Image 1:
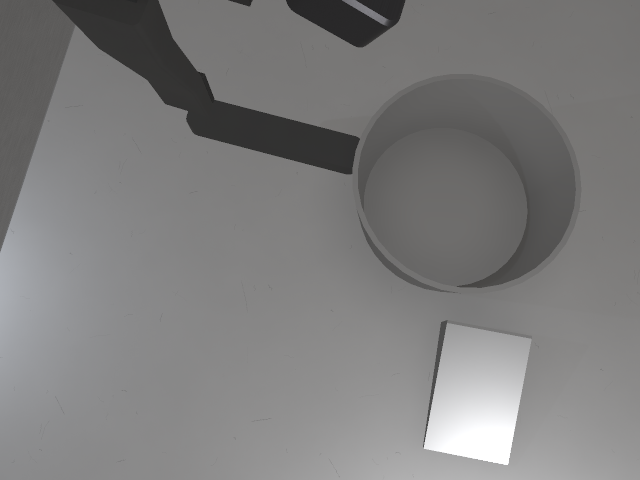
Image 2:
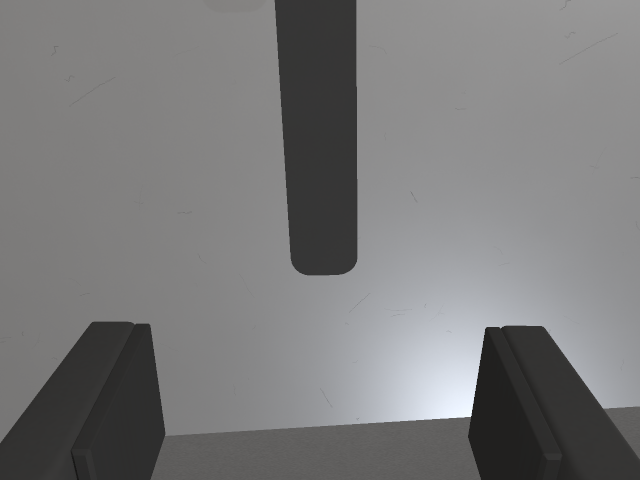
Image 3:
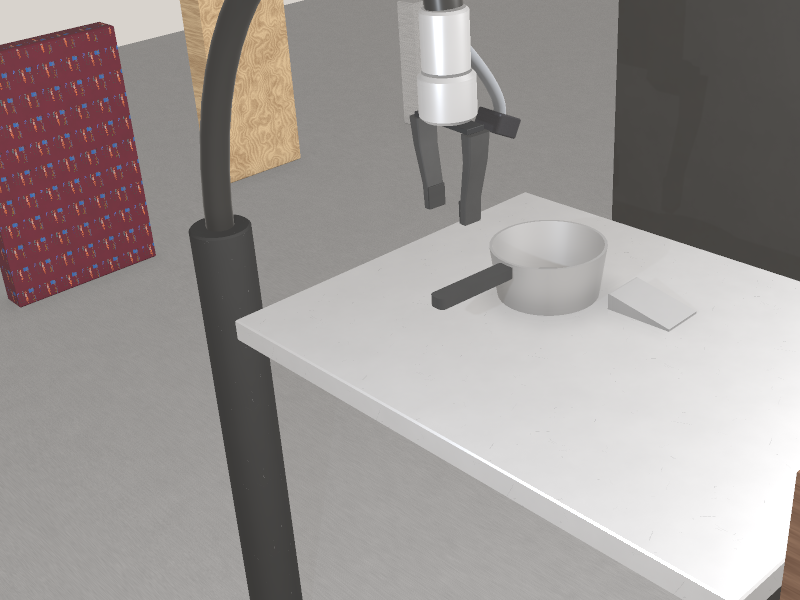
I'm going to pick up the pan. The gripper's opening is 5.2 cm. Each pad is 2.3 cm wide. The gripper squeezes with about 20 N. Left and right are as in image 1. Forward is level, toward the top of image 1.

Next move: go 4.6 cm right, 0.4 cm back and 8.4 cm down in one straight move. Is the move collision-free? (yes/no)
yes
